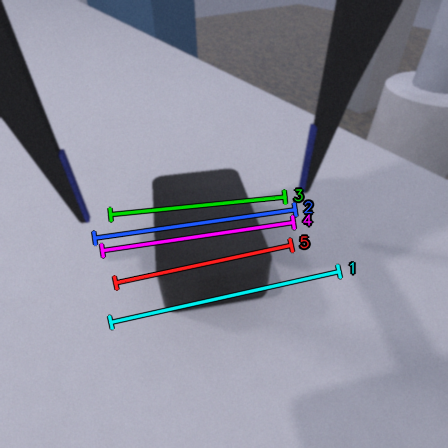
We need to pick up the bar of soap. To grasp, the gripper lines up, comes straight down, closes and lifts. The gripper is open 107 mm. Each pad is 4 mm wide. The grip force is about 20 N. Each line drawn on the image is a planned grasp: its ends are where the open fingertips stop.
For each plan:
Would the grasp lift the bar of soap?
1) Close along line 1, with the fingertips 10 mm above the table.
No
